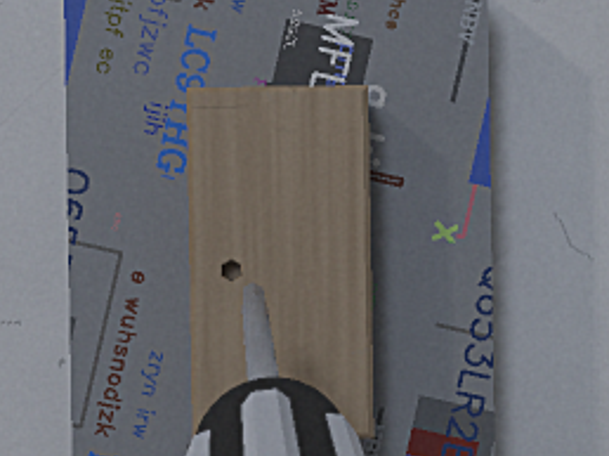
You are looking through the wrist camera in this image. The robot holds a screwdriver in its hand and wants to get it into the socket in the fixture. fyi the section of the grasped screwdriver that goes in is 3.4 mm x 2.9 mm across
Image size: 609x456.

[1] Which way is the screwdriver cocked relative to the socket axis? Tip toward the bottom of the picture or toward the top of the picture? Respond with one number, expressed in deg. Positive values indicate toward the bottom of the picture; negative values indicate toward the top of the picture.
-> -6
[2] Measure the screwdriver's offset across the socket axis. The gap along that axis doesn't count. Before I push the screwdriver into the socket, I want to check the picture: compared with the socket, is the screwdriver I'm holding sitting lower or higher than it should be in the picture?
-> lower
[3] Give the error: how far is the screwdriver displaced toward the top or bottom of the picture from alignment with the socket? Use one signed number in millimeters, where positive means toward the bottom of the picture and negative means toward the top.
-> +1 mm
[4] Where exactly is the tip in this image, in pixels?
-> (252, 293)
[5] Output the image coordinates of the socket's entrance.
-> (231, 270)
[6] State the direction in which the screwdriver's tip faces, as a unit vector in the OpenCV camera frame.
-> [-0.10, -0.11, 0.99]
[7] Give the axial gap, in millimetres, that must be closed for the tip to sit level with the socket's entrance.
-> Can't tell exactly when looking along the axis: about 23 to 46 mm. A look from the side would settle it.
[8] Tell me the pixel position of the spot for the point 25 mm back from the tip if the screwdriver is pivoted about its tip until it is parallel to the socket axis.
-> (245, 309)
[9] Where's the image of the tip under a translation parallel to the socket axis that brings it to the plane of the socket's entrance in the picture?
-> (259, 279)
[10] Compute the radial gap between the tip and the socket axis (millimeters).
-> 5 mm
